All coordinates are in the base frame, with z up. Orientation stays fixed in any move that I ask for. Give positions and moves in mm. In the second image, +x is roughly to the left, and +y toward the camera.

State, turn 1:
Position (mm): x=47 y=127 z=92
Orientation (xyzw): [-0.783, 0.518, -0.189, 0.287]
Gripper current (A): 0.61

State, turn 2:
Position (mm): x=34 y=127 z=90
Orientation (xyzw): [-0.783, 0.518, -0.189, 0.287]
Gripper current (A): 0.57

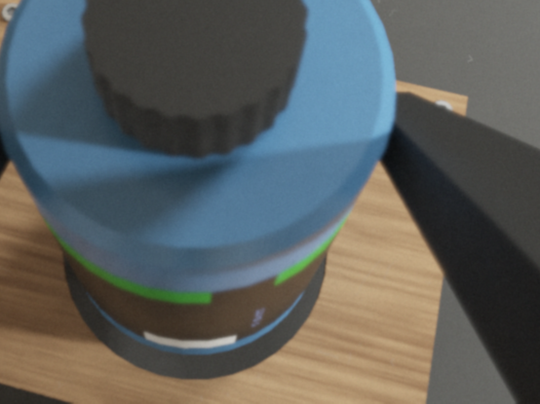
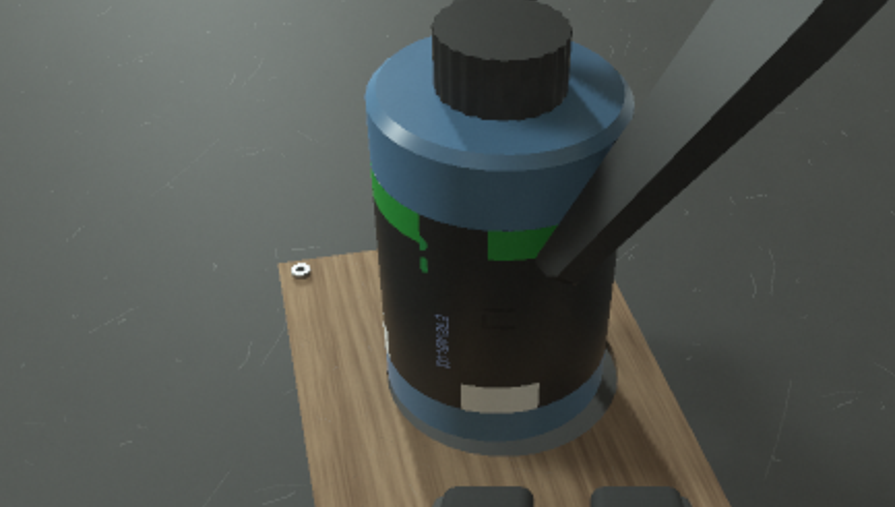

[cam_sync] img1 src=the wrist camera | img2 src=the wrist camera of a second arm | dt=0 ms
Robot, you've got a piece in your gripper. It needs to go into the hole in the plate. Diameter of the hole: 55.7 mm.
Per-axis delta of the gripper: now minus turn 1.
x=-13 y=0 z=-2
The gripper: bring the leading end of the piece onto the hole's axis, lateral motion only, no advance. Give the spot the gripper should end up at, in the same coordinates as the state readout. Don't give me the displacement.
x=32 y=126 z=90
